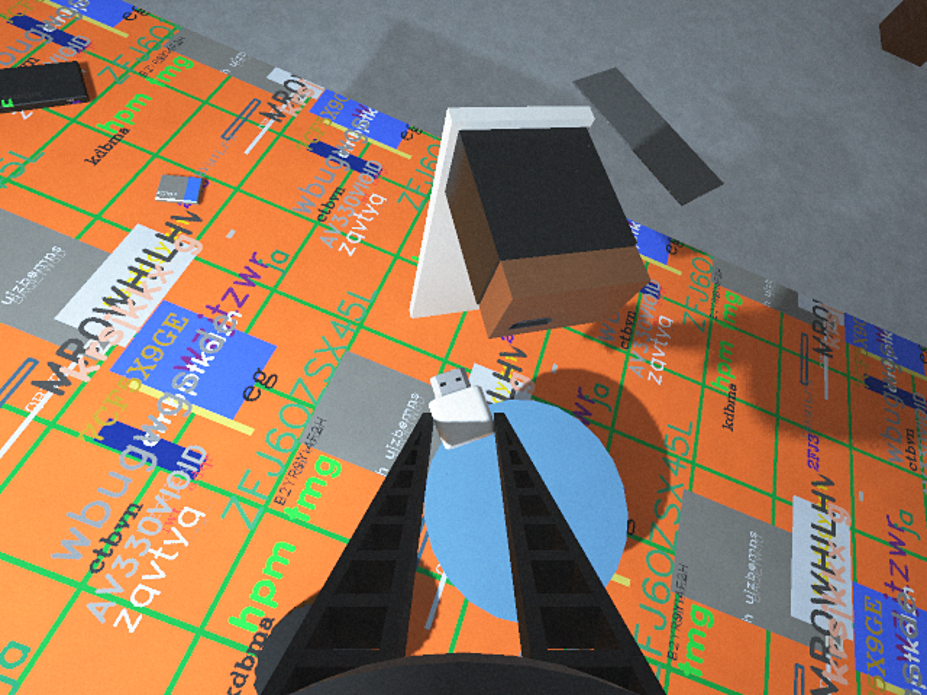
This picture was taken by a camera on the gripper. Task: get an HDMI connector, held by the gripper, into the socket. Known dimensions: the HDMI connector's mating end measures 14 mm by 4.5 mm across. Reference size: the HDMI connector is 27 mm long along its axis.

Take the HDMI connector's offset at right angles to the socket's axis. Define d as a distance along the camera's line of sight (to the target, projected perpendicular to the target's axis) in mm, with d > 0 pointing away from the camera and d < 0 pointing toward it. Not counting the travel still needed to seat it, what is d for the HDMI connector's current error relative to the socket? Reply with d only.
22.0
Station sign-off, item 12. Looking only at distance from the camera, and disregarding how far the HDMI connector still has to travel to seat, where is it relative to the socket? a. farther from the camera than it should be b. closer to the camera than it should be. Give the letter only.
a
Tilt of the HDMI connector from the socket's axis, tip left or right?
Left
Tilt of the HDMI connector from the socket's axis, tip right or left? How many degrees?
Left, 5.5 degrees
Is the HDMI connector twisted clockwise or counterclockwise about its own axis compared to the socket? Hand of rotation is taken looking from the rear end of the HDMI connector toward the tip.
Counterclockwise
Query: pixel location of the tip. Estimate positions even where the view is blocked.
[447, 373]
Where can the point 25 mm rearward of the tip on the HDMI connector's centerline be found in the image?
[469, 434]
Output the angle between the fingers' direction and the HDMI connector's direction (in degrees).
54.9 degrees
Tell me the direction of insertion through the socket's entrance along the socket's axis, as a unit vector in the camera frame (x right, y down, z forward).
[-0.24, -0.91, 0.34]
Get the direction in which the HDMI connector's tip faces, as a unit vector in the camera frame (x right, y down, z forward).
[-0.33, -0.89, 0.31]
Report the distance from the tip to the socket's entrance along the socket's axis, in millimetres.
2.3 mm
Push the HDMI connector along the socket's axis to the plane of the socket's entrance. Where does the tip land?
[445, 367]
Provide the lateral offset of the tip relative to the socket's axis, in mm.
40.5 mm
